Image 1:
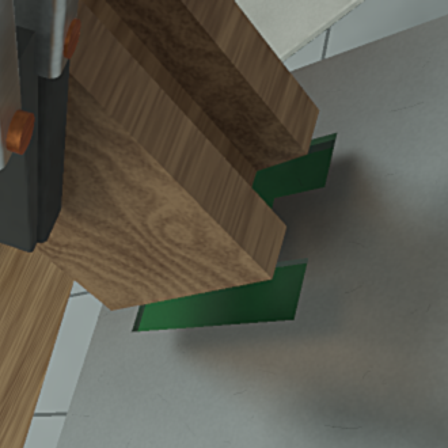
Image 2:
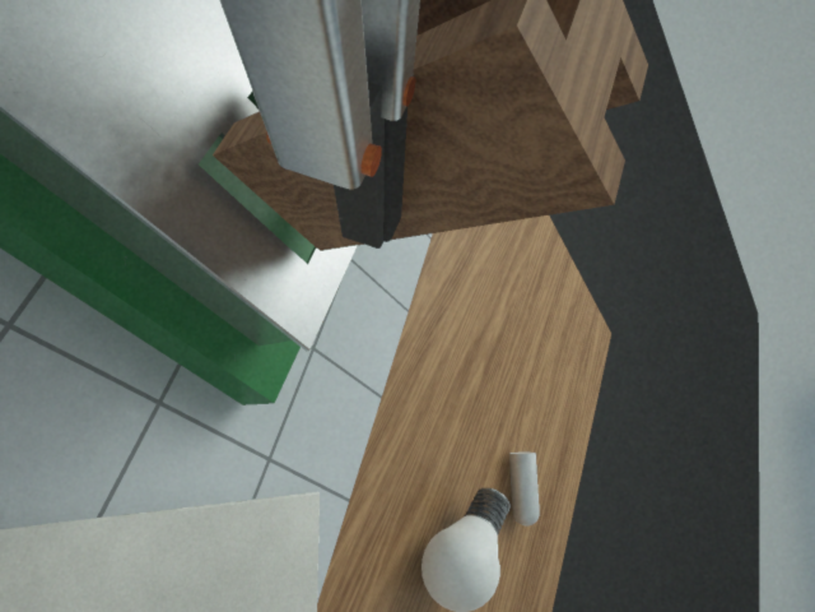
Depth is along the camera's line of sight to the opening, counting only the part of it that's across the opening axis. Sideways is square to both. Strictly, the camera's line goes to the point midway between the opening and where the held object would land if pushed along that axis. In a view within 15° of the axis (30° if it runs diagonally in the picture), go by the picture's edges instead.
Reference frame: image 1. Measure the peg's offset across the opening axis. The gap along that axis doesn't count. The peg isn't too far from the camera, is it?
No, it isn't.
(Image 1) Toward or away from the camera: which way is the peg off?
Toward the camera
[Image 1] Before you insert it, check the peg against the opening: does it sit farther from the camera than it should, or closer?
Closer
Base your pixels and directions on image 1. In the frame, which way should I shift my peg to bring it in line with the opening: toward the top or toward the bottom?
bottom
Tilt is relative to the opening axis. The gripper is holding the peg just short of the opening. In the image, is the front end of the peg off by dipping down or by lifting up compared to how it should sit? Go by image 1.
down
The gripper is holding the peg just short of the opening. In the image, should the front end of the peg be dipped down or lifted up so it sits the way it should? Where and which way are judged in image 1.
up
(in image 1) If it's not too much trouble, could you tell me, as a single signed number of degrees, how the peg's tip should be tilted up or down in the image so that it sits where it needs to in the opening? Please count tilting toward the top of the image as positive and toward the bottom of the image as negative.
+4°
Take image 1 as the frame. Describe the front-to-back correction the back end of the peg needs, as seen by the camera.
Leaning toward the camera
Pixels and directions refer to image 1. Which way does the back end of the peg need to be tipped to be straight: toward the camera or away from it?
The back end needs to be tipped toward the camera.
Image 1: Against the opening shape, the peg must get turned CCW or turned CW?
CW
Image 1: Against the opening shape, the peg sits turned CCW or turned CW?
CCW
